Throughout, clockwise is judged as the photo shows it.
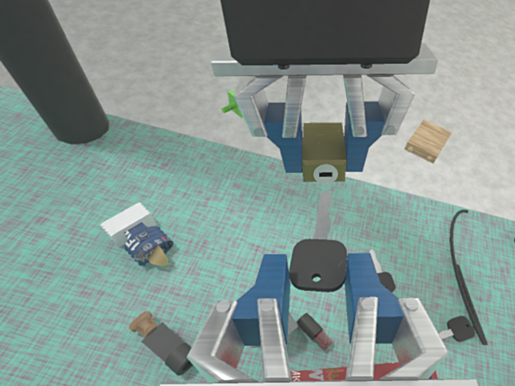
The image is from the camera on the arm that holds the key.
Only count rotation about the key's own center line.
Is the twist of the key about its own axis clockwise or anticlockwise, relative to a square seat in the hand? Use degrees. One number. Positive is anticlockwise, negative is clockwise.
4

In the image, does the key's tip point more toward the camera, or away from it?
Away
